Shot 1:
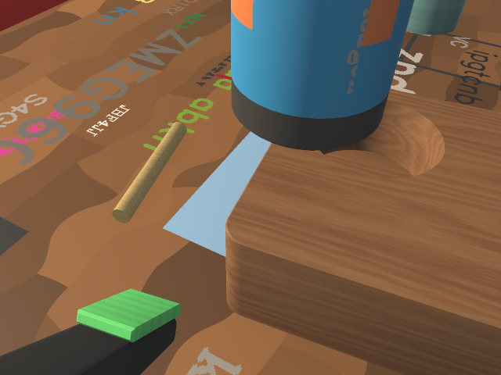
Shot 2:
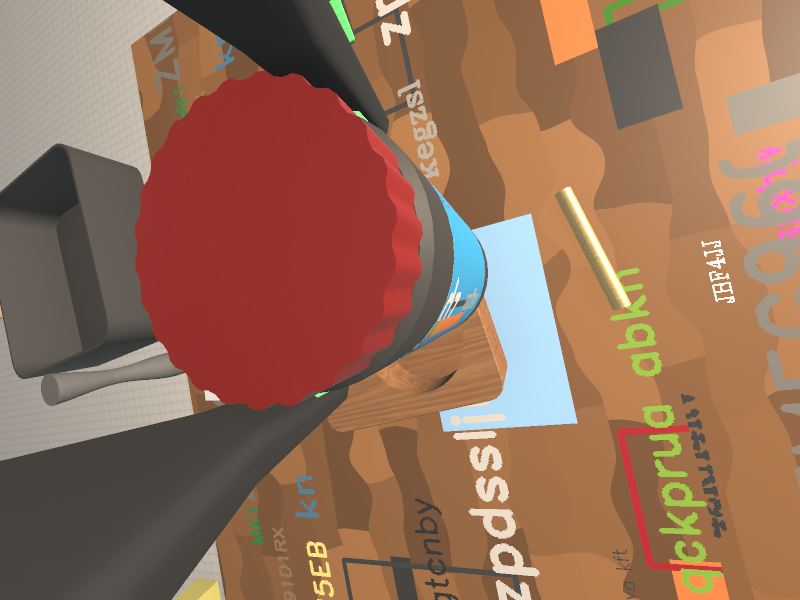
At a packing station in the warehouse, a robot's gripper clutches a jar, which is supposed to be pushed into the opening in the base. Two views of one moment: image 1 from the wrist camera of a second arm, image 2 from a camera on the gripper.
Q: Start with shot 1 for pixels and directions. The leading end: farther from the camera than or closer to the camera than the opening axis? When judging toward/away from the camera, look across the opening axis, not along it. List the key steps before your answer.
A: Shot 1: leading end at x=305, y=106, opening at x=376, y=133
Shot 2: leading end at x=426, y=274, opening at x=411, y=341
Let g be the gap along the axis, d the offset away from shot 1's camera, and s the offset to the right in shot 1
s ≈ -30.2 mm
In shot 1 it looks 4.0 mm out along the axis: 0.82 g + 0.57 d + 0.05 s = 4.0
In shot 2 it looks -25.6 mm across the axis (down is positive): 1.0 d - 0.01 s = -25.6
Solving: g = 24.7 mm, d = -25.9 mm
Answer: Closer
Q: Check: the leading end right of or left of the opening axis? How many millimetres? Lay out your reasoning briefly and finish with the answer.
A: Leading end at x=305, y=106, opening at x=376, y=133
Gap along the axis ≈ 24.9 mm
Pushed straight in, it lands at x=299, y=156
Its miss has a component of 70.6 px left
Scale that way ≈ 2.34 px/mm
Offset = 70.6 / 2.34 = 30.2 mm
Answer: 30.2 mm left
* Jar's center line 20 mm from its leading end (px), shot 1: x=312, y=59
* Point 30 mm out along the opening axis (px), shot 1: x=392, y=74
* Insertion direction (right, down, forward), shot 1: [-0.03, 0.72, 0.69]
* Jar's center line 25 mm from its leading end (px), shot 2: x=409, y=271
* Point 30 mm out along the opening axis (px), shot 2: x=391, y=350
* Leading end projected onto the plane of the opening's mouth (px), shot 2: x=439, y=276
